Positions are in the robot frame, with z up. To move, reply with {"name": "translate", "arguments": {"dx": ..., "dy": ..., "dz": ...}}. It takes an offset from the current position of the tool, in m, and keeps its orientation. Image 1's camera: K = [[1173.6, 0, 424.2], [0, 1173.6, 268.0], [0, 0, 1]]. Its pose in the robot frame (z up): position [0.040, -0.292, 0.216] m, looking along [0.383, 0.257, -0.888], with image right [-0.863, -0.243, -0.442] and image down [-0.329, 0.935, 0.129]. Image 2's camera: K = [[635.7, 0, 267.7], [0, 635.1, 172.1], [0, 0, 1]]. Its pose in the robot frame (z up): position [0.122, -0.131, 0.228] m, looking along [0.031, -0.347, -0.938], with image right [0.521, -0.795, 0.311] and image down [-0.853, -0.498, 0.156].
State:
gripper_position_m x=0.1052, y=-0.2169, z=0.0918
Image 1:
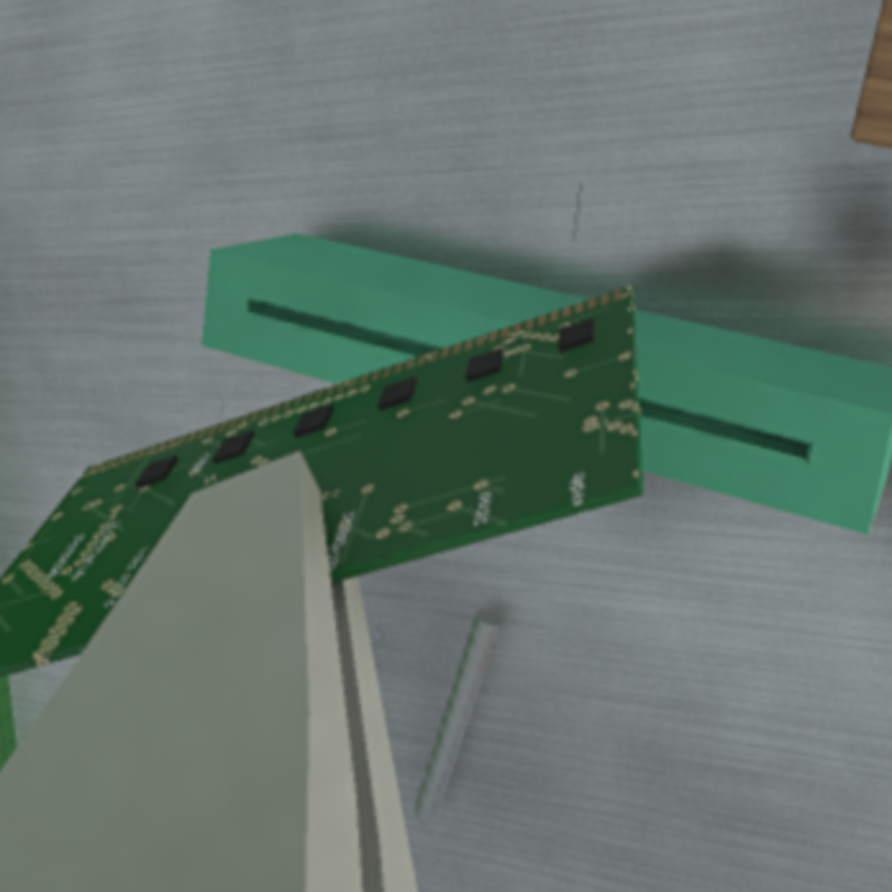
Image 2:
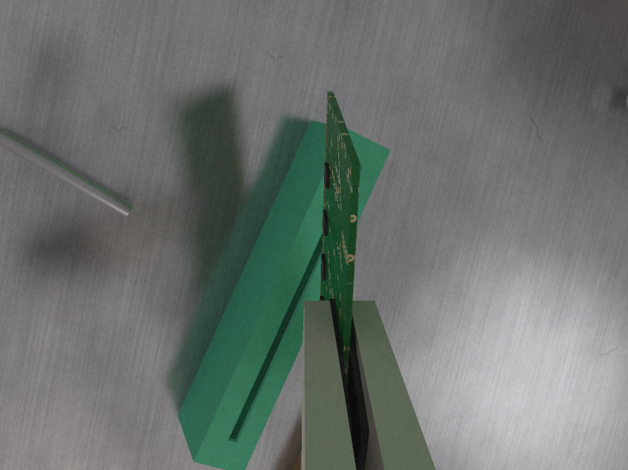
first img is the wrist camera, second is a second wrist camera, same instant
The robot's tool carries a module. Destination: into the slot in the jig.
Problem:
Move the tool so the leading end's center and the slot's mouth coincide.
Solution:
{"name": "translate", "arguments": {"dx": -0.0202, "dy": -0.0079, "dz": -0.0124}}
